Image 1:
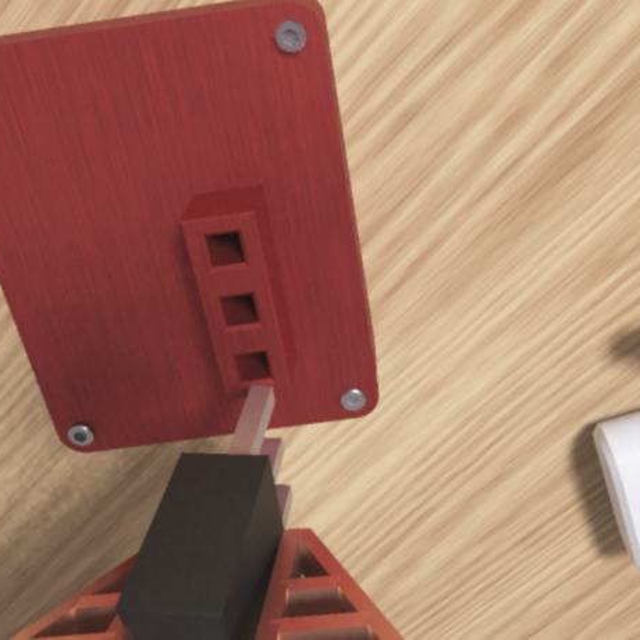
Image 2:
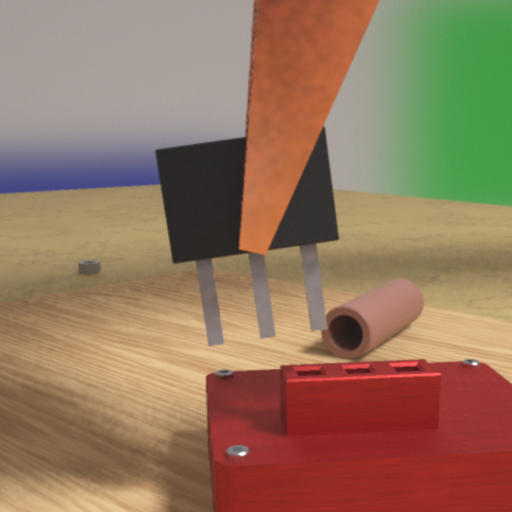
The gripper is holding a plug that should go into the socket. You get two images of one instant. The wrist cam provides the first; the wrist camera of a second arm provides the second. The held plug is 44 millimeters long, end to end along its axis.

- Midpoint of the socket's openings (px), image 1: (239, 312)
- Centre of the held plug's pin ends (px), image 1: (273, 444)
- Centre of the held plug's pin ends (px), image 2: (267, 336)
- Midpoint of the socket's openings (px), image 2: (358, 368)
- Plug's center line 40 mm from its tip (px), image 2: (242, 161)
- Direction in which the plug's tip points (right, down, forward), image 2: [0.14, 0.98, 0.14]
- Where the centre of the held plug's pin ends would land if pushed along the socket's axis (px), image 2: (268, 376)
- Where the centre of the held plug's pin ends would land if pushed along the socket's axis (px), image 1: (277, 412)
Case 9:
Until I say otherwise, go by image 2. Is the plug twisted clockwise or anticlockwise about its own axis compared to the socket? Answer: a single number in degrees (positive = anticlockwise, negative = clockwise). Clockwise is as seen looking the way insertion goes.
-4
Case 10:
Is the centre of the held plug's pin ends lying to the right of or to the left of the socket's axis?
Left
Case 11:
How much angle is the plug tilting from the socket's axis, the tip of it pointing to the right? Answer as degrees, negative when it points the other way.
+8
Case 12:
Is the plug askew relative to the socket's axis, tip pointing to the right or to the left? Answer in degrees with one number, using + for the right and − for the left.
+8
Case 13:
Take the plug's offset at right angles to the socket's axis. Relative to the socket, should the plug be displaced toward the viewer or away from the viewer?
Away from the viewer
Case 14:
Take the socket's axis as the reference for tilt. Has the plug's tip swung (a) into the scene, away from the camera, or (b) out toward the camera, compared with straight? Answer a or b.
b
